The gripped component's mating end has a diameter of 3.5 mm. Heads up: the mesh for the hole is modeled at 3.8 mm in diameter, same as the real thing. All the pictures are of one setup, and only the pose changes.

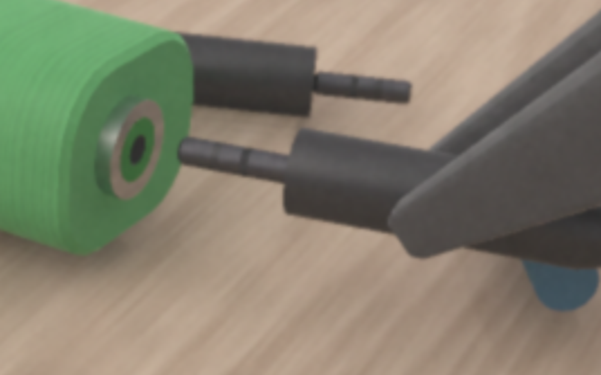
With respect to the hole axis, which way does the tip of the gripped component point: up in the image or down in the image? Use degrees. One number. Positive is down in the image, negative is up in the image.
6

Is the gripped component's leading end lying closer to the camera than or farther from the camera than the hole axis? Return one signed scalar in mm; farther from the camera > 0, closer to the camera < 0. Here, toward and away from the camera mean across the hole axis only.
2.5

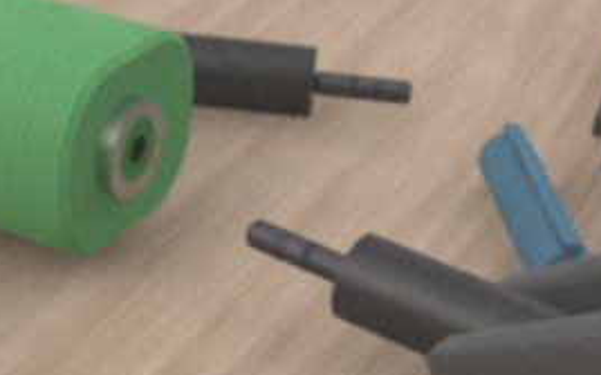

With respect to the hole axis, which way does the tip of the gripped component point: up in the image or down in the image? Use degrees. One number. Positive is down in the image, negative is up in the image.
-5

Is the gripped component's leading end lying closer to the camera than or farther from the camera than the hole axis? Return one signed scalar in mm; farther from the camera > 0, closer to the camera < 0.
2.0

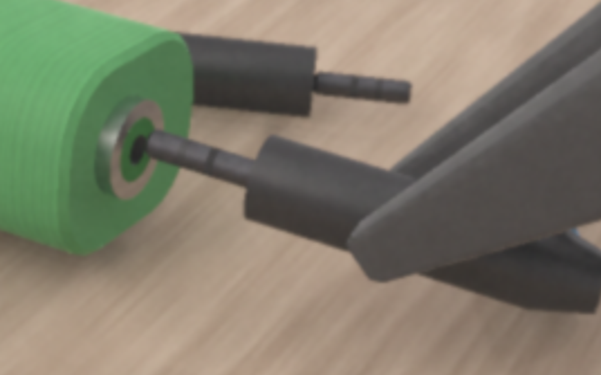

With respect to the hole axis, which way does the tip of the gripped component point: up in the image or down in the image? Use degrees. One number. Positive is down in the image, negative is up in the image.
-1

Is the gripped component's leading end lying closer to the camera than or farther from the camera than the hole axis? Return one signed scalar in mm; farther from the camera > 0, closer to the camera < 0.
-0.7

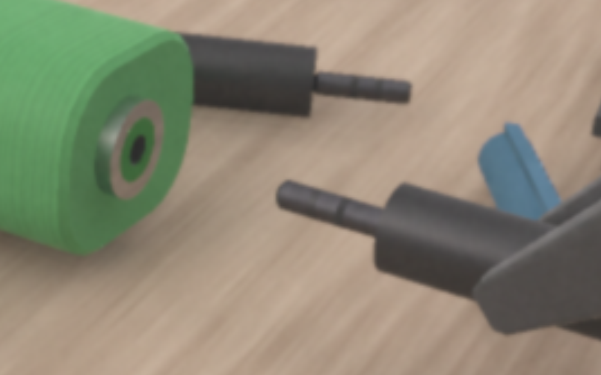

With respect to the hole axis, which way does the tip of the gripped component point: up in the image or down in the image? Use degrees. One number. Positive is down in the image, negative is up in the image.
0

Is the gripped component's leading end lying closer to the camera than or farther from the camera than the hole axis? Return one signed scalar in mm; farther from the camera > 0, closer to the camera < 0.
0.0

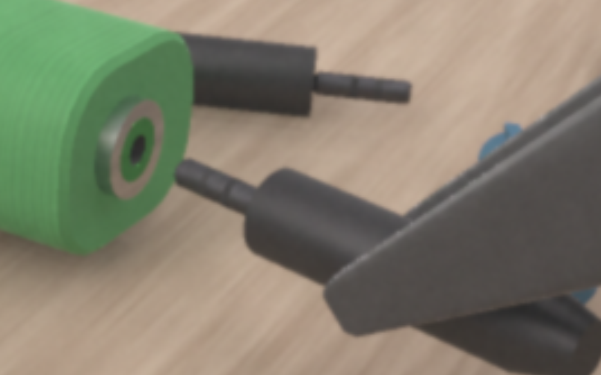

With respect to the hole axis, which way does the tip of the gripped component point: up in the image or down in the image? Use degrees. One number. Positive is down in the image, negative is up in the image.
-6

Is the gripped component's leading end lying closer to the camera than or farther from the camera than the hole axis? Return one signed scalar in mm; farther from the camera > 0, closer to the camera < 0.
-3.5

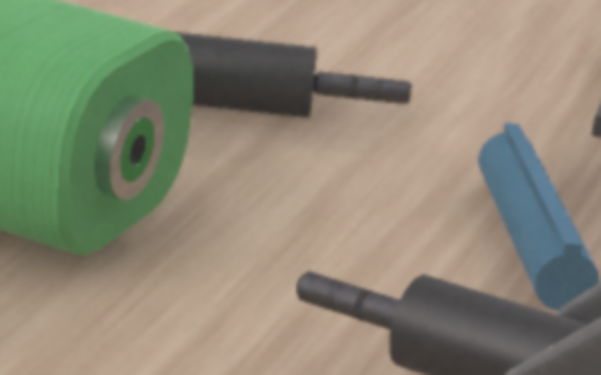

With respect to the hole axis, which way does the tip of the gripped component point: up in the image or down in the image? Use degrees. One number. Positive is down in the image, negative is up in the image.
0

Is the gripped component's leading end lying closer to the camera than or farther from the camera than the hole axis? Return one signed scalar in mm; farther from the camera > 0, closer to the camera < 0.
-2.6

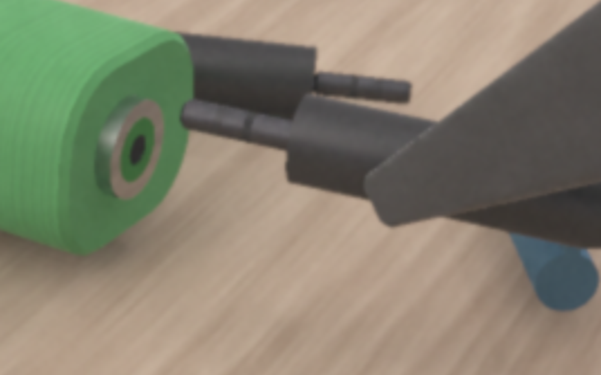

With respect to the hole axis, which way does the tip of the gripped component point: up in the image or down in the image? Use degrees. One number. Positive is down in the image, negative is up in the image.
4

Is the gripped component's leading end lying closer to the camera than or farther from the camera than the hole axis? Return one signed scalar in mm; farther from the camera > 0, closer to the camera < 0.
-3.1
